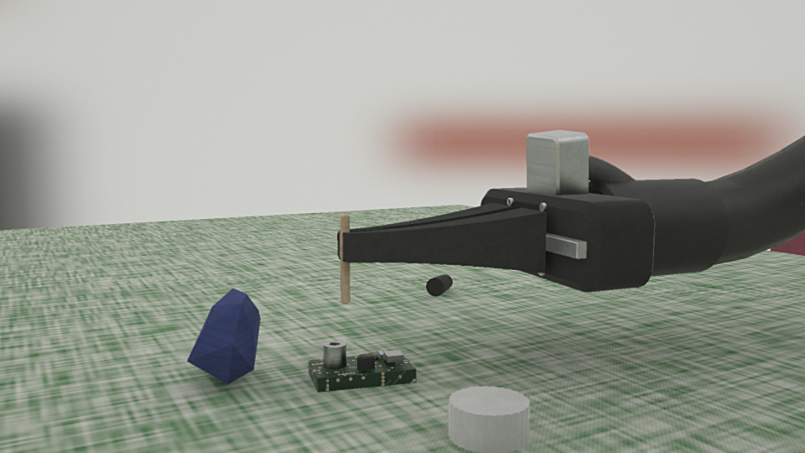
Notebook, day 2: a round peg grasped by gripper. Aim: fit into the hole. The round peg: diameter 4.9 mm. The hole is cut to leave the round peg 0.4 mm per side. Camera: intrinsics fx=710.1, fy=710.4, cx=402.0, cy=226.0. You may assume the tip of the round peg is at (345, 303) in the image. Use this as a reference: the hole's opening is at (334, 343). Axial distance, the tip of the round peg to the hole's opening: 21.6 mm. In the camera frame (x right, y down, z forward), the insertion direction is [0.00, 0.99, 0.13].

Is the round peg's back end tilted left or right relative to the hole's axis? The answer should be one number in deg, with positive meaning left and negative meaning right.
0

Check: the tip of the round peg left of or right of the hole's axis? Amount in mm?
Right, 5.9 mm

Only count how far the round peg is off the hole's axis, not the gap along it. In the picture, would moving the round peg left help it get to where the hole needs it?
Yes
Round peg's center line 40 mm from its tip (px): (344, 225)
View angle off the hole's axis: 74°
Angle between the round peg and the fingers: 90°
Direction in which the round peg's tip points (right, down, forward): [0.00, 0.99, 0.13]
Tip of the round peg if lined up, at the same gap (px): (334, 302)
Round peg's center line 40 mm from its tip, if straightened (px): (344, 225)
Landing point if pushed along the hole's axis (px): (346, 344)
